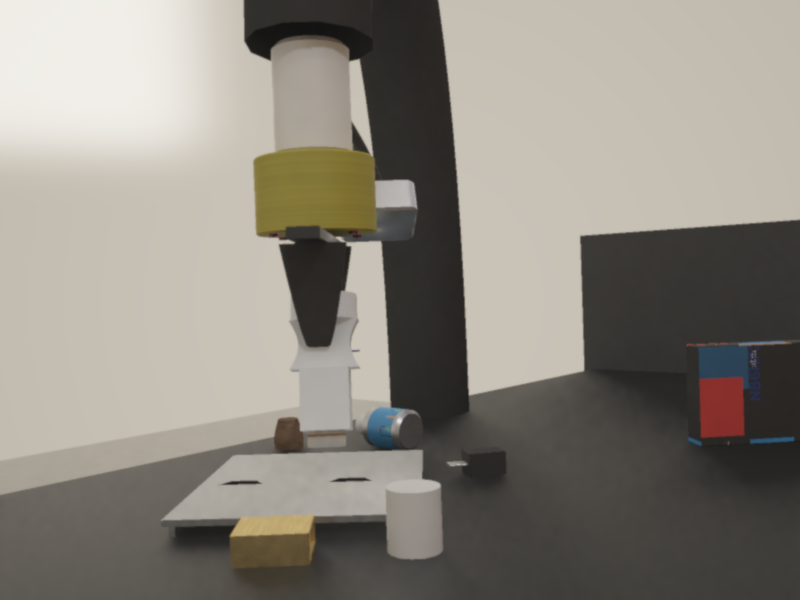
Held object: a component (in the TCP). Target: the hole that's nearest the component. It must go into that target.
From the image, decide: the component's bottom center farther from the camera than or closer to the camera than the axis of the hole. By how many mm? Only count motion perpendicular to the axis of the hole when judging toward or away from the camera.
Hard to tell from this view: probably between 7 mm closer and 3 mm farther. I'd look again from closer, or from another side.
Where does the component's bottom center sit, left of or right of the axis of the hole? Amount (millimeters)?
Left, 12 mm
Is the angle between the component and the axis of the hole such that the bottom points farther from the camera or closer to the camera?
Closer
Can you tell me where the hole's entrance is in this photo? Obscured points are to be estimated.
(351,479)
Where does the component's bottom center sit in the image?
(327,447)
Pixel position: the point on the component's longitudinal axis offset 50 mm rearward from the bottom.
(325,351)
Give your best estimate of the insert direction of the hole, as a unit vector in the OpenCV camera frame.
[0.04, 1.00, 0.02]
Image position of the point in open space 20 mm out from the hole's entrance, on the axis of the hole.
(349,441)
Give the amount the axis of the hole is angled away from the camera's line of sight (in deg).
77 deg
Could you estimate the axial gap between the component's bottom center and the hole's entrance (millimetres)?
18 mm
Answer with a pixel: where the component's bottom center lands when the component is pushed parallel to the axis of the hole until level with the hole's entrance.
(328,482)
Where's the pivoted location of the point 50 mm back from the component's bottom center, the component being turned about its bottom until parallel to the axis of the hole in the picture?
(323,351)
